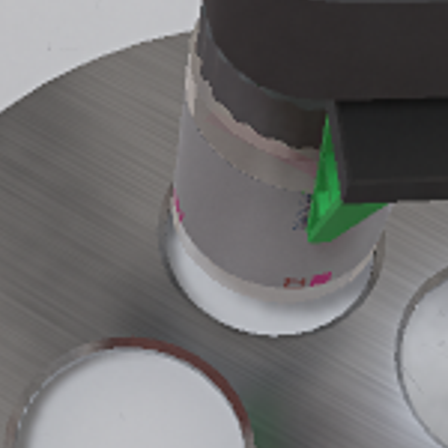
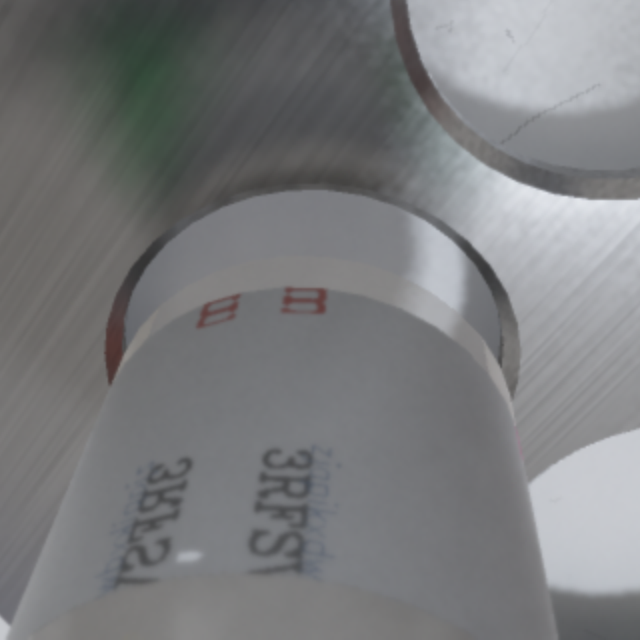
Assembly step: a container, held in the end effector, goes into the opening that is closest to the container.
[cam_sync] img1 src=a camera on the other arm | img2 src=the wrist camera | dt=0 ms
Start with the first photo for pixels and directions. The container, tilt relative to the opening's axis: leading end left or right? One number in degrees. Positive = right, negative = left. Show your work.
Leading end at (276,213)
30 mm back along its center line: (294,140)
If it were straight, that would be at (291,146)
The difference has a component of 1.4 px right
At about 4.6 px/mm, that's 1.4 / 4.6 = 0.3 mm
Its rear end leans asin(0.3 / 30) = 1° that way, so its leading end points left
=> -1

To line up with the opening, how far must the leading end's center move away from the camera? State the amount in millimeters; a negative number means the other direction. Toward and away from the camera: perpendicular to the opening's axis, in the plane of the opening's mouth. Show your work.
The first photo: leading end at (276,213), opening at (272,233)
The second photo: leading end at (311,419), opening at (311,367)
Let g be the gap along the axis, d the offset away from the first photo's camera, and s the offset to the right in the first photo
s ≈ -0.2 mm
In the first photo it looks 4.8 mm out along the axis: 0.48 g + 0.88 d = 4.8
In the second photo it looks 6.5 mm out along the axis: 0.61 g - 0.22 d - 0.76 s = 6.5
Solving: g = 10.3 mm, d = -0.2 mm
=> 0.2

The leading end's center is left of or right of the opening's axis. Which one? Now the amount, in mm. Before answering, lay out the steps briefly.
Leading end at (276,213), opening at (272,233)
Gap along the axis ≈ 10.2 mm
Pushed straight in, it lands at (271,233)
Its miss has a component of 0.9 px left
Scale that way ≈ 4.06 px/mm
Offset = 0.9 / 4.06 = 0.2 mm
=> 0.2 mm left

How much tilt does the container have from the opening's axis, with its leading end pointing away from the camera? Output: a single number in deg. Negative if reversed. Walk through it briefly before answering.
Leading end at (276,213)
30 mm back along its center line: (294,140)
If it were straight, that would be at (291,146)
The difference has a component of 7.1 px farther from the camera
At about 3.86 px/mm, that's 7.1 / 3.86 = 1.8 mm
Its rear end leans asin(1.8 / 30) = 3° that way, so its leading end points closer to the camera
=> -3
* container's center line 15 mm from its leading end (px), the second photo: (302,506)
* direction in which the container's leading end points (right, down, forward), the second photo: [0.08, -0.41, 0.91]
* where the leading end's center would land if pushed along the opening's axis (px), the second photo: (312,369)
